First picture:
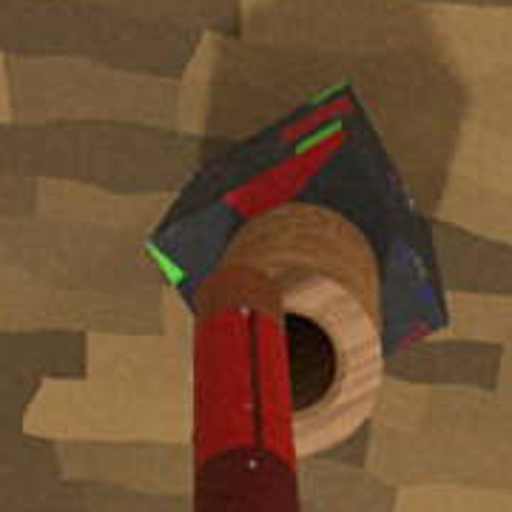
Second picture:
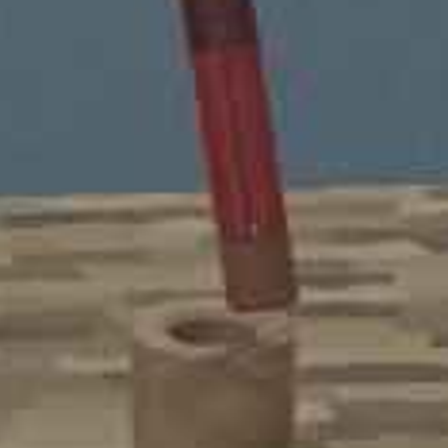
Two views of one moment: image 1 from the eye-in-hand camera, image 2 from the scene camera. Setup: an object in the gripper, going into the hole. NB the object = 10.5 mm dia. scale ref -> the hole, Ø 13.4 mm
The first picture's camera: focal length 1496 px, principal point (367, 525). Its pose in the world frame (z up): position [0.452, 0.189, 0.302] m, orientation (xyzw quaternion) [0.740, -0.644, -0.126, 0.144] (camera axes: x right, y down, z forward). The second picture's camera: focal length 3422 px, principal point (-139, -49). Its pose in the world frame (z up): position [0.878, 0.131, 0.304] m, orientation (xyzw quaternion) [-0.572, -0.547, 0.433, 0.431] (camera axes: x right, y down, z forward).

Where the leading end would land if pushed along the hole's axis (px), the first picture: (242, 287)
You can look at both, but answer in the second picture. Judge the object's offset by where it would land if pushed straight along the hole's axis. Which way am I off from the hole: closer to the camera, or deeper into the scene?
Closer to the camera.
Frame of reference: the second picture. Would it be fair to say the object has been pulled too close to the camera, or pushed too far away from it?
pulled
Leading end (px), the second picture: (264, 308)
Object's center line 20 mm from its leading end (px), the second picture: (243, 172)
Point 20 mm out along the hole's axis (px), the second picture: (213, 199)
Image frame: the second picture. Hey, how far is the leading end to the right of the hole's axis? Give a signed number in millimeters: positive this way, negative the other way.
+7.5
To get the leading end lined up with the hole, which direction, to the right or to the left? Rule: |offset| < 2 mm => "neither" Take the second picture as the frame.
Left
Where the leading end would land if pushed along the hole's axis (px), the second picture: (264, 348)
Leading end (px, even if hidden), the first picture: (238, 299)
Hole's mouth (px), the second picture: (213, 327)
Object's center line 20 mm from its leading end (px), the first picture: (241, 389)
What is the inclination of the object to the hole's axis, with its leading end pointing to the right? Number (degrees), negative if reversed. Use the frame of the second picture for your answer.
+9
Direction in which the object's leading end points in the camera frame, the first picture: [-0.09, -0.61, 0.79]
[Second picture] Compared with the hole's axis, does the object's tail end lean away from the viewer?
Yes
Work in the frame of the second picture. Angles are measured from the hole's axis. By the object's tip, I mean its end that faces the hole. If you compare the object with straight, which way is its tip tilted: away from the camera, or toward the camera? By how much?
Toward the camera, 14 degrees
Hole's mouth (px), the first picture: (284, 365)
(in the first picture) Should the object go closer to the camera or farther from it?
Farther
